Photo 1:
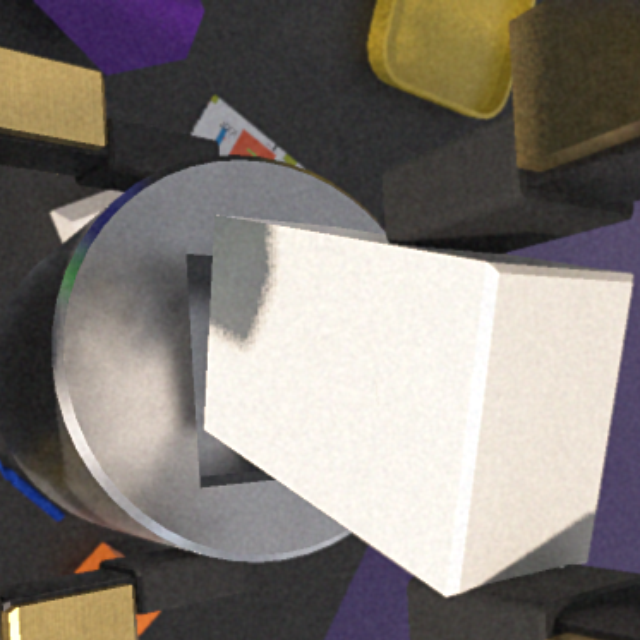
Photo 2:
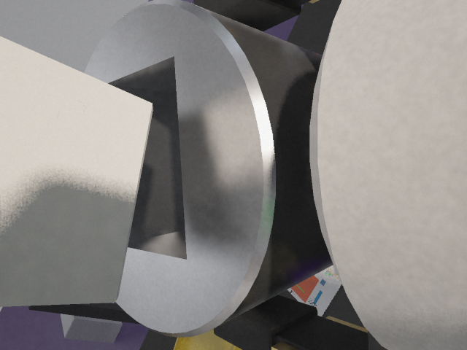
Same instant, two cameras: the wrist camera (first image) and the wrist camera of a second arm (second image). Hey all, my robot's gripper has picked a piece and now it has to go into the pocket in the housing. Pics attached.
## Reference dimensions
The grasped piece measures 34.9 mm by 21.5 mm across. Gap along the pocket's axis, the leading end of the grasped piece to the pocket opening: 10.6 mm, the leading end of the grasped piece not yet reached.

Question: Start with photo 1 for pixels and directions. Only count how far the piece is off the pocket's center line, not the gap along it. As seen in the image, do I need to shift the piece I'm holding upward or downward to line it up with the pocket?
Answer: downward
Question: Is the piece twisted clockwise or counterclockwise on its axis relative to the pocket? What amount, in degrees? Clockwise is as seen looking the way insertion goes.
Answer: 0°
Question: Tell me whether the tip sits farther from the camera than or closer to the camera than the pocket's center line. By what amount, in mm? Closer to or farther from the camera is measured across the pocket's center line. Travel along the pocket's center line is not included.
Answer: 2.5 mm closer
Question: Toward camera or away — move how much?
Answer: 2.5 mm away from the camera.
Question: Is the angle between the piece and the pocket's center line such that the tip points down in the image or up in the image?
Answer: Up
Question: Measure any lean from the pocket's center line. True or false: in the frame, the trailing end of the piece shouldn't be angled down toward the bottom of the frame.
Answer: True
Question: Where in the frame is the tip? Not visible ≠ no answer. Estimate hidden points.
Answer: (268, 325)
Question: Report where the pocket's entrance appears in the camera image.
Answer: (266, 369)
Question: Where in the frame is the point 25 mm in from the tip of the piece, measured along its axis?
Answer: (343, 353)
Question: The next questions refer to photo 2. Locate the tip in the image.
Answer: (109, 197)
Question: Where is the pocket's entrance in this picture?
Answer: (142, 162)
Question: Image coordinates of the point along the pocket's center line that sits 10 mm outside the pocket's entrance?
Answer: (99, 163)
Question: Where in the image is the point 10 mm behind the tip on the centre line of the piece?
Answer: (56, 187)
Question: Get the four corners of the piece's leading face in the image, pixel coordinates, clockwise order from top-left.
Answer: (102, 123), (152, 110), (118, 295), (70, 276)
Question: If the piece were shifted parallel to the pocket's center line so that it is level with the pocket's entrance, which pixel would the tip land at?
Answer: (154, 192)
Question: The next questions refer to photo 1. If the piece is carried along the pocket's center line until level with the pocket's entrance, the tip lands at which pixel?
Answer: (243, 331)
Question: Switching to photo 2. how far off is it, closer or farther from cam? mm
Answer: closer, 3.8 mm
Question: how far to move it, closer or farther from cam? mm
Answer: farther, 3.8 mm
